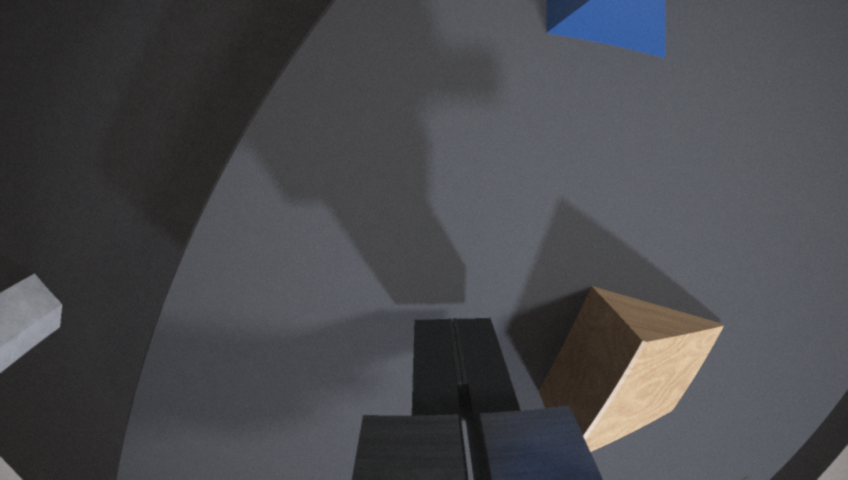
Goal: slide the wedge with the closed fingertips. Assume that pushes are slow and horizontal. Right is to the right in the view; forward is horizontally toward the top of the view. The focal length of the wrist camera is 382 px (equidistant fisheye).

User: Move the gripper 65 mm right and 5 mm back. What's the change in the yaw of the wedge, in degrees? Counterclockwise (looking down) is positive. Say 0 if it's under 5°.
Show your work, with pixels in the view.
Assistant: The push goes from (452, 335) to (614, 338).
In the view, it goes mostly right.
The center of mass is at (633, 371).
The push's line passes above the center of mass.
Pushing right, above the center of mass, turns it clockwise.
Answer: -14
